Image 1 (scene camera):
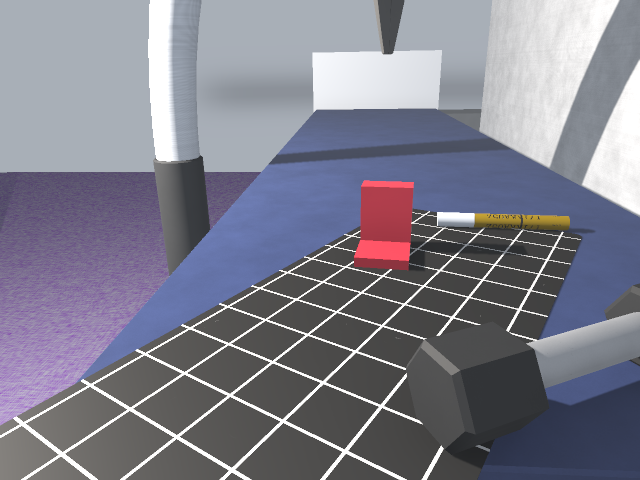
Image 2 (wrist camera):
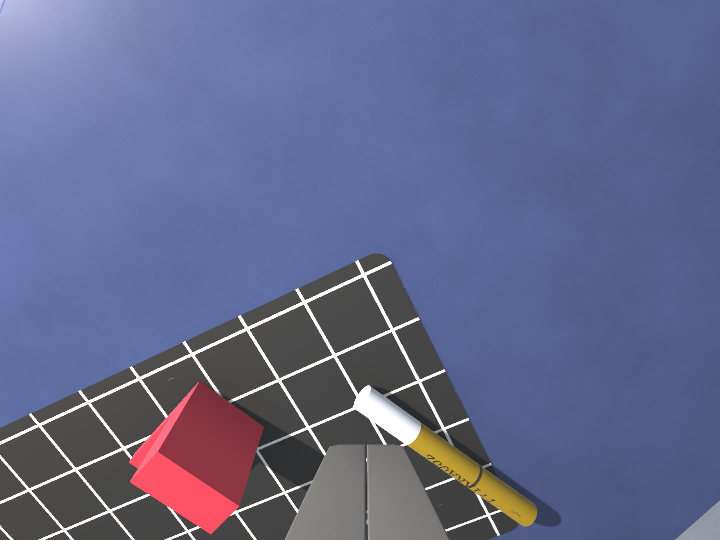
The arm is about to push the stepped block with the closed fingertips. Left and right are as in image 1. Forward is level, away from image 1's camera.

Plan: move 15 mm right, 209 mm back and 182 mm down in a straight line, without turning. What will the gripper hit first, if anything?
The stepped block
